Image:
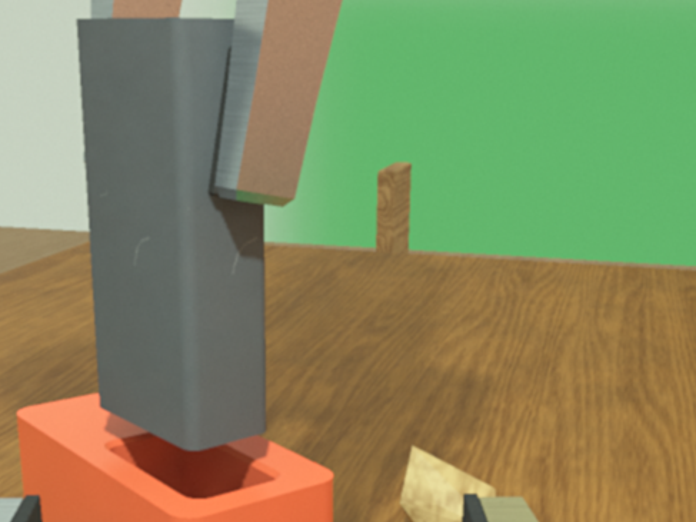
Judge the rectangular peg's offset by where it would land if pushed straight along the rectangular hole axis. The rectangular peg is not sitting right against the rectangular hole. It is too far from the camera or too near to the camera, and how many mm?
Too far from the camera, by 5.2 mm.
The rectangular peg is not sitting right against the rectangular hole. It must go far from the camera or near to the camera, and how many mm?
Near to the camera, by 5.2 mm.
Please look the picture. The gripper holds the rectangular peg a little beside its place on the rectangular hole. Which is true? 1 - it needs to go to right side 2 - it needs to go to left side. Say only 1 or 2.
1
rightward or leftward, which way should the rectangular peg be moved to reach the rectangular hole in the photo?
rightward
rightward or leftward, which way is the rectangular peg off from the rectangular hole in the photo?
leftward
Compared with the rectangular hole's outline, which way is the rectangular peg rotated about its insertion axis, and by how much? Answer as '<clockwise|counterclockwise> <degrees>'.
counterclockwise 3
